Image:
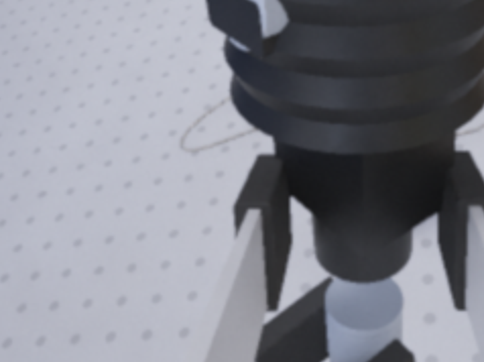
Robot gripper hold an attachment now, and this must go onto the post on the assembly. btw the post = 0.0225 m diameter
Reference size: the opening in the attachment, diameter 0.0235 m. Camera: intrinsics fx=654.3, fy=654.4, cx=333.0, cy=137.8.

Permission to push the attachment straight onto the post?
Yes. It's lined up and straight, so guide it straight on.
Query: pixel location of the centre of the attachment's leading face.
(363, 246)
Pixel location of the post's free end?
(364, 298)
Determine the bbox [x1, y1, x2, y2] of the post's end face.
[325, 269, 403, 330]
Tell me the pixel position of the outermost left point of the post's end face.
(325, 299)
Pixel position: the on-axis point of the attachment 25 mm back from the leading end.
(361, 174)
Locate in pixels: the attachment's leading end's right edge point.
(412, 246)
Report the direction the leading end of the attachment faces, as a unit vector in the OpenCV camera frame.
[0.04, 0.81, 0.58]
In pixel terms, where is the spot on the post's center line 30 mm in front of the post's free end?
(362, 221)
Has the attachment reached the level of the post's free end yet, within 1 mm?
no
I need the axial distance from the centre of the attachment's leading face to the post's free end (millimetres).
20.8
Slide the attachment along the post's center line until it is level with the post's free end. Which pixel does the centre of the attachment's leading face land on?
(364, 298)
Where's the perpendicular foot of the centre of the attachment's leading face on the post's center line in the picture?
(363, 246)
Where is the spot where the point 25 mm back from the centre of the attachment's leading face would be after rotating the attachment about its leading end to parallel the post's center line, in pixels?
(361, 174)
